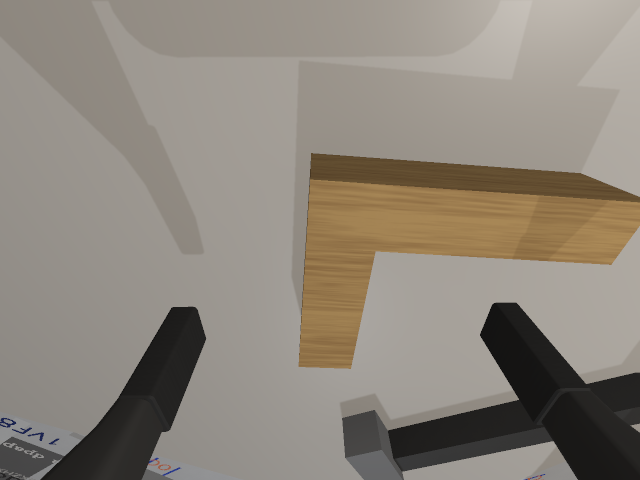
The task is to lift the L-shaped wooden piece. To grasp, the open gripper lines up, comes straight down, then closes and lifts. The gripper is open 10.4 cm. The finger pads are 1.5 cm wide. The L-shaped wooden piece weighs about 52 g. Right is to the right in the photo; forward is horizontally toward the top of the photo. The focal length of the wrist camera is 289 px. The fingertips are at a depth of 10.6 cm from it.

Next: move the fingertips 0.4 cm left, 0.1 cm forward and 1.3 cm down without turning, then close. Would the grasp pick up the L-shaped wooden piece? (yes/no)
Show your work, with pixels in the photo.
Open fingertips: (202, 297) and (459, 294)
Their height above the table: 1.2 cm
Way in: clear.
The fingers overlap it by 1.5 cm from their tips.
Width at the pads: 2.1 cm
Once gripped, the pads press on it head-on.
Weight: about 52 g
Center of mass: (404, 241), 3.7 cm horizontally from the middle of where it's gripped
The pads can hold that.
Answer: yes
